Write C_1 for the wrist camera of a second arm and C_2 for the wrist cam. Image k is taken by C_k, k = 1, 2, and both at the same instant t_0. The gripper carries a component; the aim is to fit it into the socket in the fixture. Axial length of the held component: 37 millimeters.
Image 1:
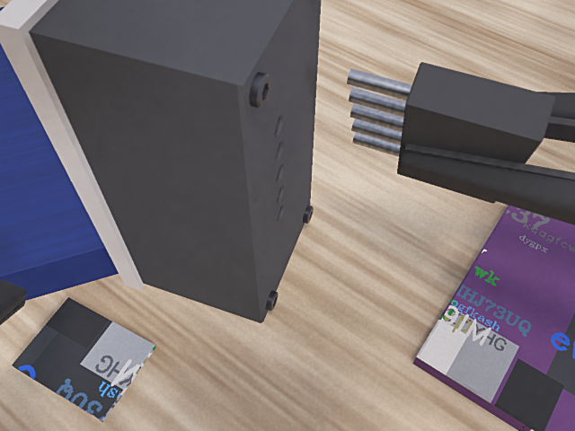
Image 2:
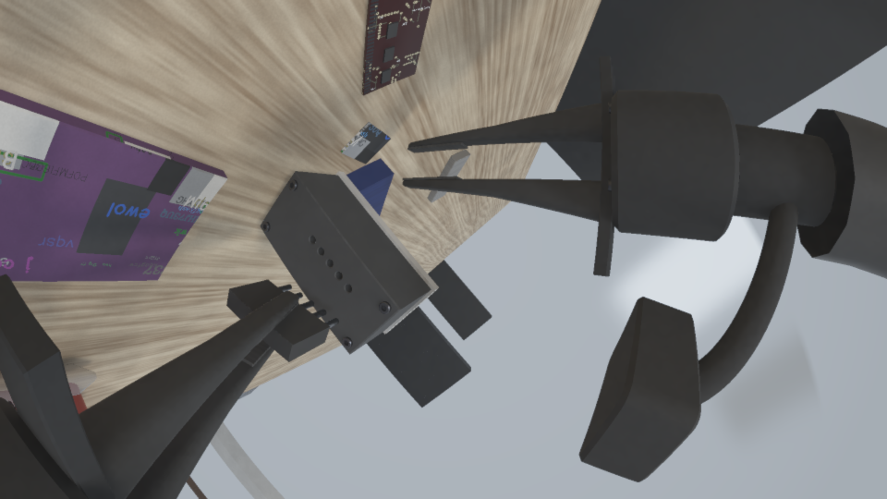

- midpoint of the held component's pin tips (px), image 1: [352, 110]
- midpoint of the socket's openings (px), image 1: [279, 174]
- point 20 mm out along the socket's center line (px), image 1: [362, 197]
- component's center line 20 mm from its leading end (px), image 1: [439, 135]
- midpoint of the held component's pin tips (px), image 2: [311, 303]
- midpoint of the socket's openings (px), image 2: [329, 263]
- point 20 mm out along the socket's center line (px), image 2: [302, 270]
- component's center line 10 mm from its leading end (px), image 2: [298, 308]
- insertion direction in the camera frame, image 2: [0.33, -0.13, 0.94]
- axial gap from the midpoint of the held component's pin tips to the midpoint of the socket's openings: 12.2 mm
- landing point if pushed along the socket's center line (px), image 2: [327, 297]
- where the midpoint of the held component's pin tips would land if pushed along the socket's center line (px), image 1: [301, 97]

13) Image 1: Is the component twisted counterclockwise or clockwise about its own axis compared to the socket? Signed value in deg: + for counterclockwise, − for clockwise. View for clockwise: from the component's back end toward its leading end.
21.8

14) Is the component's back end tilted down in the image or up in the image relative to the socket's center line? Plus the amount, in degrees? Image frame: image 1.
1.9 degrees down

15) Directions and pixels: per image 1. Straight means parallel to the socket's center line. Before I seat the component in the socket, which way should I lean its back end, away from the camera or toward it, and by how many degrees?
Away from the camera, by 1.8 degrees.

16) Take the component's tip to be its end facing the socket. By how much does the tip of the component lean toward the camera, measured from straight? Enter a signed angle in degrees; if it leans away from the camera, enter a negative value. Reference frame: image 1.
-1.8°

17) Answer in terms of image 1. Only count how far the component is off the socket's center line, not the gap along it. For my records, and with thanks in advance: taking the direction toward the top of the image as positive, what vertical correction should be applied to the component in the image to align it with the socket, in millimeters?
-18.3 mm

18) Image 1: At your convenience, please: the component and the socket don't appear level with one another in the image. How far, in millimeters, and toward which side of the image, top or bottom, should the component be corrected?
Toward the bottom, 18.3 mm
